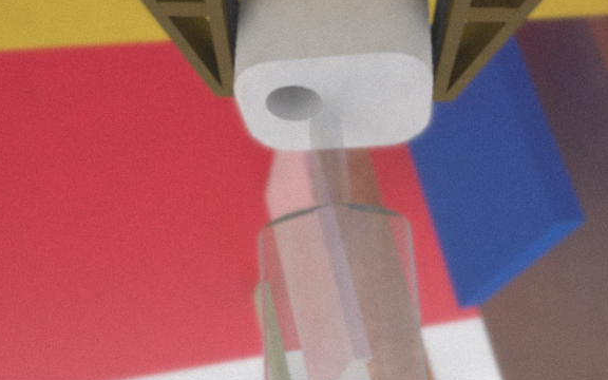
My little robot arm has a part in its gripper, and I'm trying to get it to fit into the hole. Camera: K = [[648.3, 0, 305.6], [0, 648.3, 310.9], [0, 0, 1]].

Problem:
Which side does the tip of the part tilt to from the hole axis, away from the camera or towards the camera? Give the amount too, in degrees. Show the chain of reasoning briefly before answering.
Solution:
Tip at [325, 122]
30 mm back along its center line: [342, 350]
If it were straight, that would be at [322, 347]
The difference has a component of 3.1 px away from the camera
At about 2.27 px/mm, that's 3.1 / 2.27 = 1.4 mm
Its rear end leans asin(1.4 / 30) = 3° that way, so its tip points towards the camera
Final answer: towards, 3 degrees
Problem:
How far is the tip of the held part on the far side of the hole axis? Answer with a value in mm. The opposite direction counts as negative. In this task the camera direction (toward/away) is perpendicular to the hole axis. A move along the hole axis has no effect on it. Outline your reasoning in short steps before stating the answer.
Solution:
Tip at [325, 122], hole at [294, 104]
Gap along the axis ≈ 2.3 mm
Pushed straight in, it lands at [325, 106]
Its miss has a component of 2.1 px away from the camera
Scale that way ≈ 4.74 px/mm
Offset = 2.1 / 4.74 = 0.4 mm
Final answer: 0.4
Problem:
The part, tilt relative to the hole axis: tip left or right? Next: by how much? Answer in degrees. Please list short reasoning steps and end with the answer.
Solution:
Tip at [325, 122]
30 mm back along its center line: [342, 350]
If it were straight, that would be at [322, 347]
The difference has a component of 20.3 px right
At about 8.67 px/mm, that's 20.3 / 8.67 = 2.3 mm
Its rear end leans asin(2.3 / 30) = 4° that way, so its tip points left
Final answer: left, 4 degrees
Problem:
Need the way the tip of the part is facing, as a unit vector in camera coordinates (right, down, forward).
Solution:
[-0.06, -0.96, 0.27]
